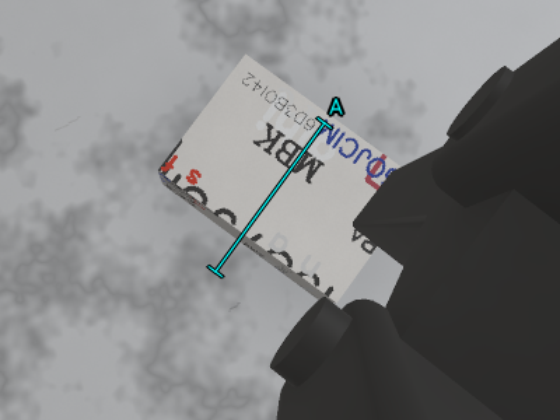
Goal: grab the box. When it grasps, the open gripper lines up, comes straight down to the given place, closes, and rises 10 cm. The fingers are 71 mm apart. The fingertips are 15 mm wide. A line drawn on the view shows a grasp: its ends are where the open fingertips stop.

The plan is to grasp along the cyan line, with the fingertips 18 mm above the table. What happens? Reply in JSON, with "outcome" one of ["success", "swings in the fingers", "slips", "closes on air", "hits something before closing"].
{"outcome": "success"}
